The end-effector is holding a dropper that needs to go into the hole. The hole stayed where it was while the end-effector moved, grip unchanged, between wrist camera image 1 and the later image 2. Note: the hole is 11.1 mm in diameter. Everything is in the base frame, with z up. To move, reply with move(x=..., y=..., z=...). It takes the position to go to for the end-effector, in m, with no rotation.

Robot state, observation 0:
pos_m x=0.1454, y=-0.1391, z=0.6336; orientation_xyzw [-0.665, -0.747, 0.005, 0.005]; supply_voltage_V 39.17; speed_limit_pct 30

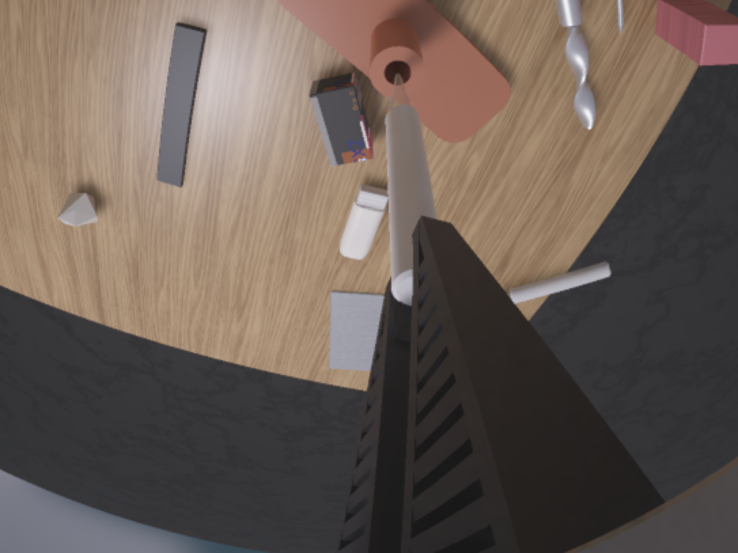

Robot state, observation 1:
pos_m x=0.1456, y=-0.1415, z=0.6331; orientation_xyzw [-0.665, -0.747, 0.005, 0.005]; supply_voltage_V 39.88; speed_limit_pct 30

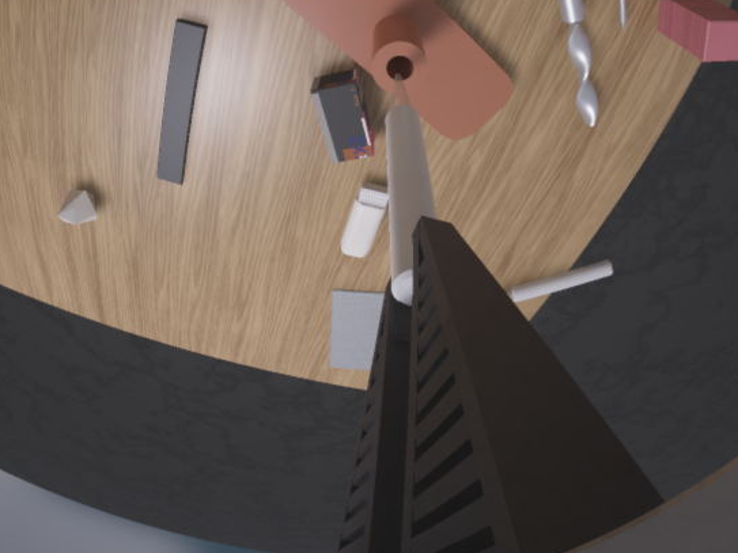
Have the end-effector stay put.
move(x=0.1456, y=-0.1415, z=0.6331)

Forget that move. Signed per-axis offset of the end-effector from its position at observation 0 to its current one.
x=0.0002, y=-0.0024, z=-0.0005

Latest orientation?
[-0.665, -0.747, 0.005, 0.005]
